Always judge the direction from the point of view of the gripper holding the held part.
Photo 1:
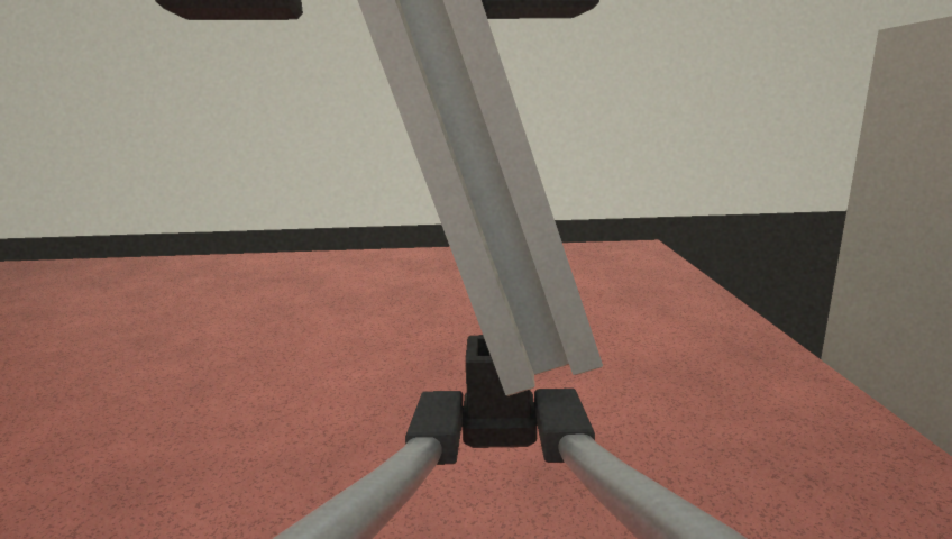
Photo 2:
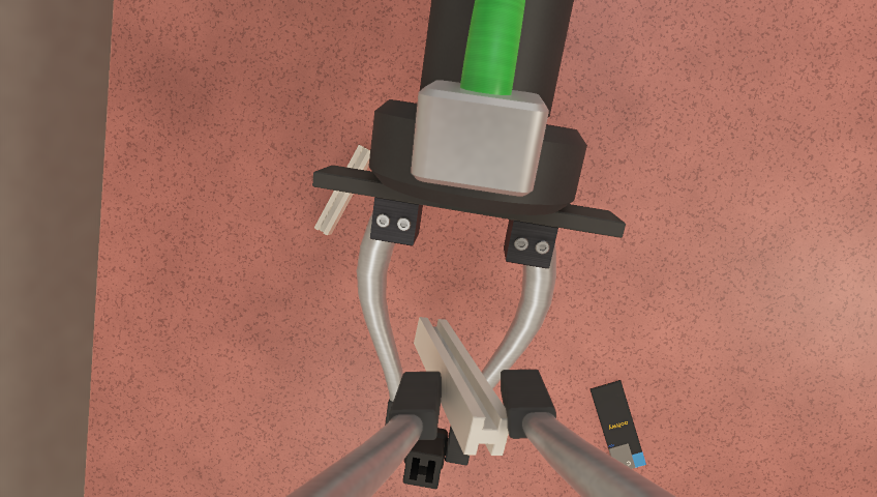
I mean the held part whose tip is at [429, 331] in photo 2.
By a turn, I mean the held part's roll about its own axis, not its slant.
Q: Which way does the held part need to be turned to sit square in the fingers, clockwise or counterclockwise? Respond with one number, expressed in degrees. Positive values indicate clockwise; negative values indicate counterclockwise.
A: -15
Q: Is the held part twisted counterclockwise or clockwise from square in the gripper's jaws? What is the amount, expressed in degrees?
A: clockwise, 15°
